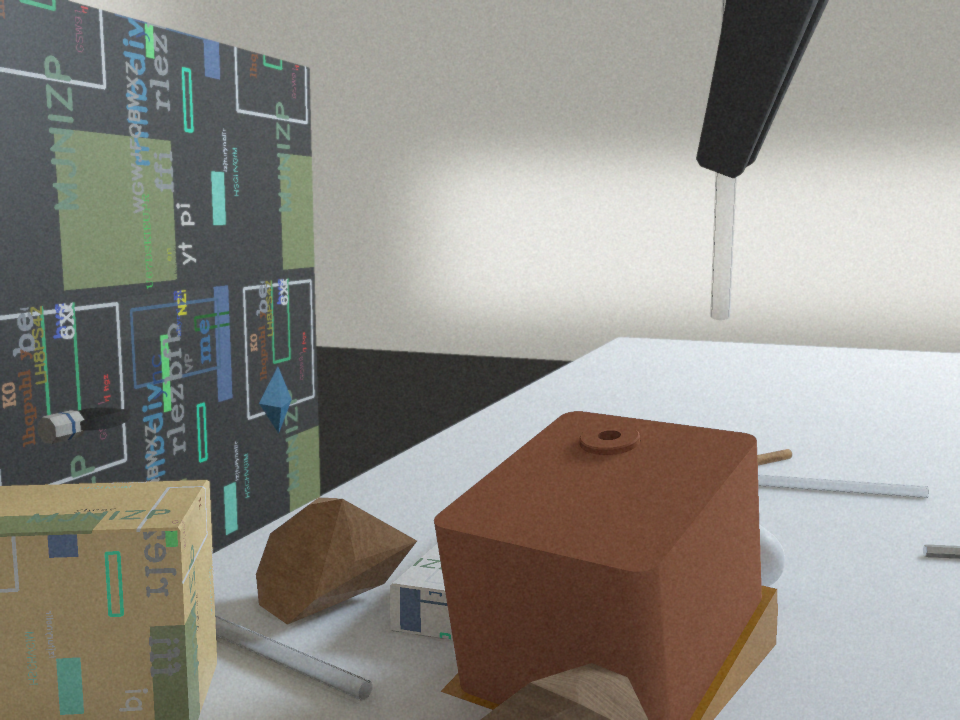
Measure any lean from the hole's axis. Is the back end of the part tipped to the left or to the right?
right

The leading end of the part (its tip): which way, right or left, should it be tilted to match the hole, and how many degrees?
Right, 4°

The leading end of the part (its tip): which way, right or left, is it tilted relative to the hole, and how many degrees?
Left, 4°

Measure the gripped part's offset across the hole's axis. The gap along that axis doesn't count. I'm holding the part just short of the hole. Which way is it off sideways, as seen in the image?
Right.

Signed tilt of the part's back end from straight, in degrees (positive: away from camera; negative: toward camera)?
-9°

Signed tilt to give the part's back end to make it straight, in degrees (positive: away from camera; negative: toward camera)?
+9°

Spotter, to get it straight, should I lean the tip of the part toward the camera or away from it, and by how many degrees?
Toward the camera, 9°

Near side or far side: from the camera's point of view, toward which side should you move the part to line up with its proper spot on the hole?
Near side

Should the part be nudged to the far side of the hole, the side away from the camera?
No
